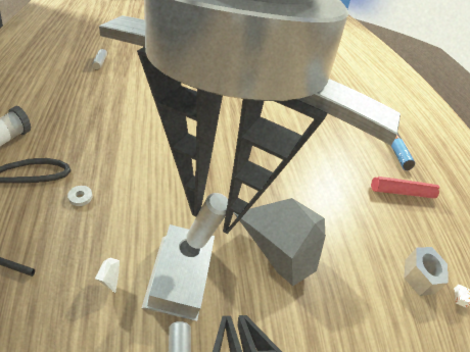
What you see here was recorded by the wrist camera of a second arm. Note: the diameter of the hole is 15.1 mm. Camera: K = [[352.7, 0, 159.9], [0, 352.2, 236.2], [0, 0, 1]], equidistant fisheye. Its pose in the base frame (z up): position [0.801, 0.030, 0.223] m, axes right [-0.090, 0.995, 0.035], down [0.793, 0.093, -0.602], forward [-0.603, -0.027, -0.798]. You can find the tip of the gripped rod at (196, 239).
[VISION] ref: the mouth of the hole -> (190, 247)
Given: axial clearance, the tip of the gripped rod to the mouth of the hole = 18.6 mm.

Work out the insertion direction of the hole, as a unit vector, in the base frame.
[-0.01, -0.07, -1.00]
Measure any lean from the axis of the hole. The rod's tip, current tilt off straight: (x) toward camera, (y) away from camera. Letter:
y
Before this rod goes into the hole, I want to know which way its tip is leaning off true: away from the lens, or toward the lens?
Away from the lens
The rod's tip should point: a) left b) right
b
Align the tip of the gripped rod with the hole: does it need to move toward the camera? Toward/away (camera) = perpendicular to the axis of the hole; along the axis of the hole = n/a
no
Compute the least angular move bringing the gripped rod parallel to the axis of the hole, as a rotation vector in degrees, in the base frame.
[5, -9, 1]
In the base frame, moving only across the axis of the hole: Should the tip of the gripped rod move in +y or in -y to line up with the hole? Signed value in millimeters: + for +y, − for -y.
-1
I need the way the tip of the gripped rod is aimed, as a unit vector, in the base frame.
[-0.16, -0.16, -0.97]
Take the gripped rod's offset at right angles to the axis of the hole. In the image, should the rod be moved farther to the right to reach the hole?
No
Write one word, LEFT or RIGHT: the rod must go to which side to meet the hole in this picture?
LEFT
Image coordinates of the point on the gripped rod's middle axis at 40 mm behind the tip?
(215, 209)
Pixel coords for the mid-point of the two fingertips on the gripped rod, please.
(211, 222)
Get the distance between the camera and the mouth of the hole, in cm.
25.2 cm
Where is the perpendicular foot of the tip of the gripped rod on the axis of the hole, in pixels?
(194, 232)
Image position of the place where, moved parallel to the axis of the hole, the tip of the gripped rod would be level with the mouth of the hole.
(191, 254)
